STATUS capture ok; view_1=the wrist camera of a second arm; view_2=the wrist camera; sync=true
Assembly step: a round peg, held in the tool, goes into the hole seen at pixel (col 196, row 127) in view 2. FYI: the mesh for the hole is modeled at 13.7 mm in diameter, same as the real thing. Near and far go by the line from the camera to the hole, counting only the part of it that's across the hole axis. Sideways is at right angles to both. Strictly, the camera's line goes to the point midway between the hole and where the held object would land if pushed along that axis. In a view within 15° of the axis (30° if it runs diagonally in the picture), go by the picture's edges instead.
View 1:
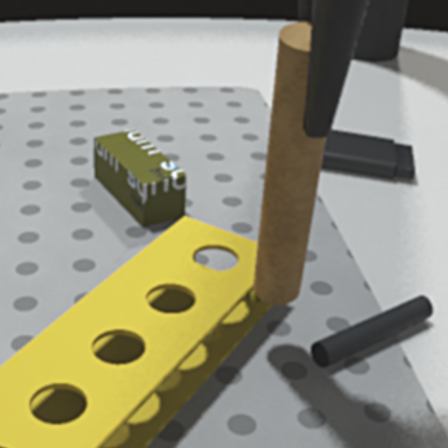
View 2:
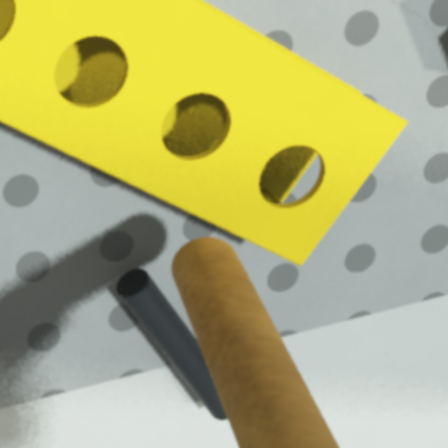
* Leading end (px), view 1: (276, 287)
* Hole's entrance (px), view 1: (170, 298)
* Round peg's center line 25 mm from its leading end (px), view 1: (286, 219)
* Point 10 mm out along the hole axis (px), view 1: (172, 267)
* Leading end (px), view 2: (204, 266)
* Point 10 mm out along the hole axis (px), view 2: (219, 149)
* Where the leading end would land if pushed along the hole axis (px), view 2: (198, 258)
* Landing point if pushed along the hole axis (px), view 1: (275, 296)

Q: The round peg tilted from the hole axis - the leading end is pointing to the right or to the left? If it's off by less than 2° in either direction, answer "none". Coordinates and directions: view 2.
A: Right

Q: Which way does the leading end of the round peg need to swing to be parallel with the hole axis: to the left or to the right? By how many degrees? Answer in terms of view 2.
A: Left, 7°

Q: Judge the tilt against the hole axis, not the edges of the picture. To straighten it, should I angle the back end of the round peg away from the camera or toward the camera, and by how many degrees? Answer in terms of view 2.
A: Away from the camera, 9 degrees

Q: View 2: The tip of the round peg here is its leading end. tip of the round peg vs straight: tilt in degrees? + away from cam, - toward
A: +9°

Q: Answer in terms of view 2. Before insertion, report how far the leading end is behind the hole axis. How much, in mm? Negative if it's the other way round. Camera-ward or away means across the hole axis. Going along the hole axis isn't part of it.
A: 23.8

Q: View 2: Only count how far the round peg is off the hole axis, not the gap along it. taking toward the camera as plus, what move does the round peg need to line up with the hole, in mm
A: +23.8 mm

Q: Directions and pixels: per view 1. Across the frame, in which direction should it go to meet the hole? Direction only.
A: left

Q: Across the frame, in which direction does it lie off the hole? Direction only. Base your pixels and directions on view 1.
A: right

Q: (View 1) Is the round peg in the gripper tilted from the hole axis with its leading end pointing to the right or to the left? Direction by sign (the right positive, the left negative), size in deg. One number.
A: 1
